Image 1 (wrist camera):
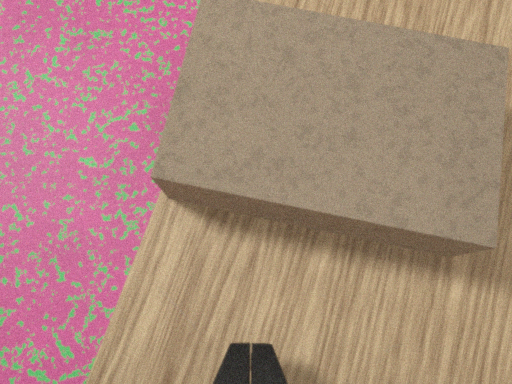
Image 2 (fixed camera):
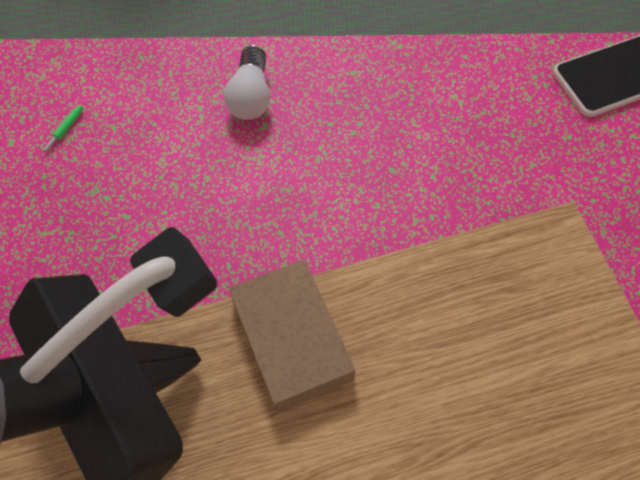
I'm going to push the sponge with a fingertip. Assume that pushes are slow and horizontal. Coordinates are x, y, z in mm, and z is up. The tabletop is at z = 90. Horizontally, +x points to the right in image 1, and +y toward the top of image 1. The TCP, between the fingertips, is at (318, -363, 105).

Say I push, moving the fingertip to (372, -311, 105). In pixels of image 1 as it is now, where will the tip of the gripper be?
(412, 188)

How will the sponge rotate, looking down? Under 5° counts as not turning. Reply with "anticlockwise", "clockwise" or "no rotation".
anticlockwise
